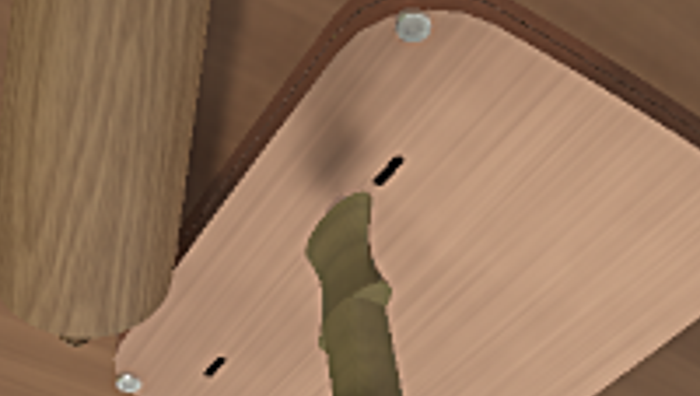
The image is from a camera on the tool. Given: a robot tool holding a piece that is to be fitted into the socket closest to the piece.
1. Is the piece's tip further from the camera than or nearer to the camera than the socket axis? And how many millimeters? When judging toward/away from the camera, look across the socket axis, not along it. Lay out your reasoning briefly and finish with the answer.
Tip at (333, 203), socket at (388, 170)
Gap along the axis ≈ 1.8 mm
Pushed straight in, it lands at (333, 194)
Its miss has a component of 22.7 px further from the camera
Scale that way ≈ 4.99 px/mm
Offset = 22.7 / 4.99 = 4.5 mm
So: further, 4.5 mm
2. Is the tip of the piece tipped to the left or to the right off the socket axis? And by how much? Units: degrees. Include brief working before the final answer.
Tip at (333, 203)
30 mm back along its center line: (362, 368)
If it were straight, that would be at (334, 369)
The difference has a component of 28.4 px to the right
At about 7.81 px/mm, that's 28.4 / 7.81 = 3.6 mm
Its rear end leans asin(3.6 / 30) = 7° that way, so its tip points to the left
So: left, 7°
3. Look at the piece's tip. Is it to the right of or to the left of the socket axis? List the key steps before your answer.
Tip at (333, 203), socket at (388, 170)
Gap along the axis ≈ 1.8 mm
Pushed straight in, it lands at (333, 194)
Its miss has a component of 55.8 px to the left
Scale that way ≈ 6.92 px/mm
Offset = 55.8 / 6.92 = 8.1 mm
So: left
